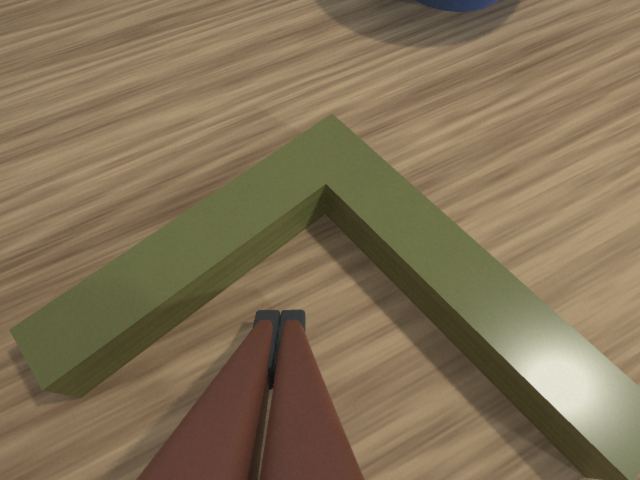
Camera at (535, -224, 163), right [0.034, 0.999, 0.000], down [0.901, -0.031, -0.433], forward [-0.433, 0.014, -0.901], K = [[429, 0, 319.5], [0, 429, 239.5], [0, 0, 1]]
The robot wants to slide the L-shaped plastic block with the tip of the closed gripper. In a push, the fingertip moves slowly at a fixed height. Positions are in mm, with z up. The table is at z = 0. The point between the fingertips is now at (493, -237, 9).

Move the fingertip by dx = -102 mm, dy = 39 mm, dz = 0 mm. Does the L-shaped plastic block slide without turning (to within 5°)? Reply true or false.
false

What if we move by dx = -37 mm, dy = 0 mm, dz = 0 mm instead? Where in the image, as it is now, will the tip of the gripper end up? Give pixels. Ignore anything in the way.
(281, 231)

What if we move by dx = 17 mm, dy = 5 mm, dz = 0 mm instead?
(294, 369)

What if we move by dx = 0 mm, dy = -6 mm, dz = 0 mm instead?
(265, 321)

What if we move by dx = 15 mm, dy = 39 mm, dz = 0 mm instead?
(391, 359)
